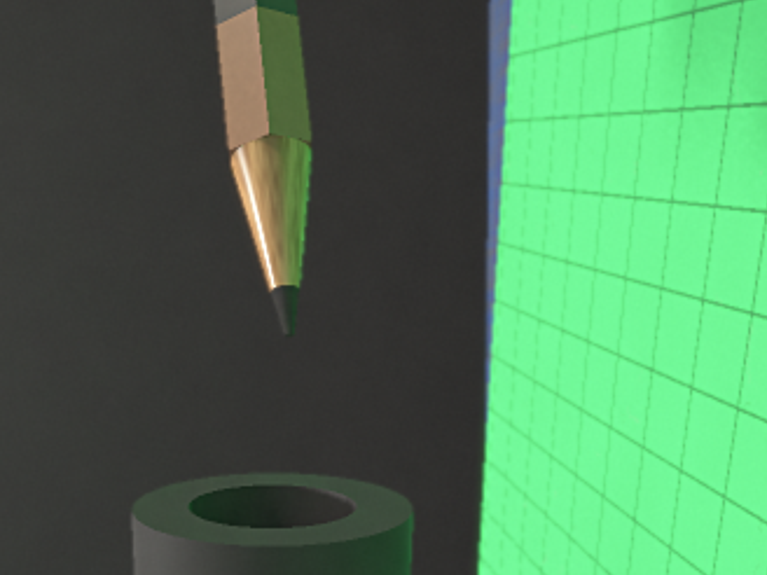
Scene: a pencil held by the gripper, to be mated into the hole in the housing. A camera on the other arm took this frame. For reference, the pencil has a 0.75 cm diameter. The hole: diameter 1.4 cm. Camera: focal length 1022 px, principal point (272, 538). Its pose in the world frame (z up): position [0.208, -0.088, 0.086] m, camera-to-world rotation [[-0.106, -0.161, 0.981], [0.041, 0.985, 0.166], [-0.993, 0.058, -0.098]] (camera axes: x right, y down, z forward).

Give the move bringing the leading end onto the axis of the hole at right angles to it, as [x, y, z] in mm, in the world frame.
[1.8, -0.3, 1.2]
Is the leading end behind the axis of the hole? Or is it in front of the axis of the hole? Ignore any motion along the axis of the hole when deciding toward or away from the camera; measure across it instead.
In front
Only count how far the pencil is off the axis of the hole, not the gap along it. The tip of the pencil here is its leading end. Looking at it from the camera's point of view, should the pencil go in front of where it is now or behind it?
behind
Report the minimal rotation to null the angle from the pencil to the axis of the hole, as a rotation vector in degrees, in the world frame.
[3, 0, -25]
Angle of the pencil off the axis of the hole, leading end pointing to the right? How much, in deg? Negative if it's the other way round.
6
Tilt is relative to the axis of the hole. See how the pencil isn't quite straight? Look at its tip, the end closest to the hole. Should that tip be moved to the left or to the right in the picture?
Left
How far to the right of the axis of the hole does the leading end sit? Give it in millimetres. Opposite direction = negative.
1
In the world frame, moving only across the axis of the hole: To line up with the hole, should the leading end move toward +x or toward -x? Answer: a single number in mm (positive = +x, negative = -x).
2
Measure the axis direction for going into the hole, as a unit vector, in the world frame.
[0.13, 0.99, 0.02]
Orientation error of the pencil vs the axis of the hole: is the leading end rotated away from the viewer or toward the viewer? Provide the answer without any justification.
Toward
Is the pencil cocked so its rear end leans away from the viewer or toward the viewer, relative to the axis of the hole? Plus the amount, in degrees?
Away, 24°
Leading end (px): (289, 335)
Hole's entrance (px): (272, 504)
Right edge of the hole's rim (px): (356, 504)
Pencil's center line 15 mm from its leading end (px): (270, 154)
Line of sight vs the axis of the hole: 75°
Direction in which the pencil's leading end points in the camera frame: [0.10, 0.99, -0.13]
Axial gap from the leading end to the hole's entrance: 14 mm
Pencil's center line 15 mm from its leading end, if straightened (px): (290, 128)
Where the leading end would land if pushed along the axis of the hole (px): (289, 510)
